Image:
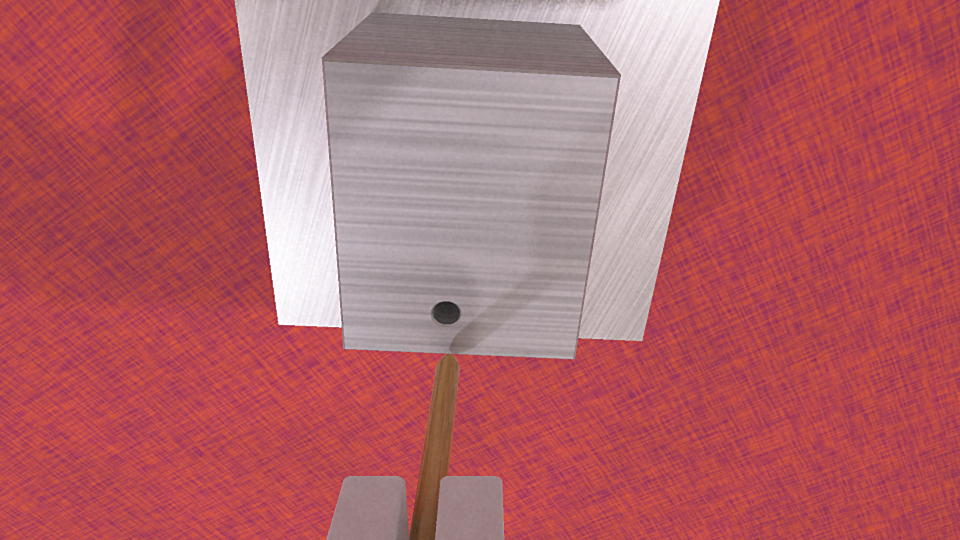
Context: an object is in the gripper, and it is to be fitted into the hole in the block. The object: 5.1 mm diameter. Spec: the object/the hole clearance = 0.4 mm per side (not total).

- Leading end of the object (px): (449, 358)
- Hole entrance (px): (446, 314)
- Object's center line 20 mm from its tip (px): (440, 427)
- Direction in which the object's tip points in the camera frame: [0.04, -0.54, 0.84]
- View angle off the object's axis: 41 deg
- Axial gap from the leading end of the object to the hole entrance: 1.9 mm
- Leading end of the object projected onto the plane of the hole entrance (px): (449, 353)
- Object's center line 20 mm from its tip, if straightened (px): (444, 424)
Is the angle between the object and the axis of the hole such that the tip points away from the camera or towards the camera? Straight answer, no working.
Towards
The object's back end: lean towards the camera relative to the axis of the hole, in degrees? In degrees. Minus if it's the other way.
-2
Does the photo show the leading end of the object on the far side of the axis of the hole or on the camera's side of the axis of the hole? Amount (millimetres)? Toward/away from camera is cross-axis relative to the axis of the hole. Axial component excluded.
10.3 mm to the far side
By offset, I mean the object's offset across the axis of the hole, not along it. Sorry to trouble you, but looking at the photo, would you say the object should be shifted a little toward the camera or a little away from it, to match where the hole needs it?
toward
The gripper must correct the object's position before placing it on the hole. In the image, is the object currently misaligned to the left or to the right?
To the right
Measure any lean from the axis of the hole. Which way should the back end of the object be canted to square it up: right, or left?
It should be canted right.
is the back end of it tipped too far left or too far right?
left
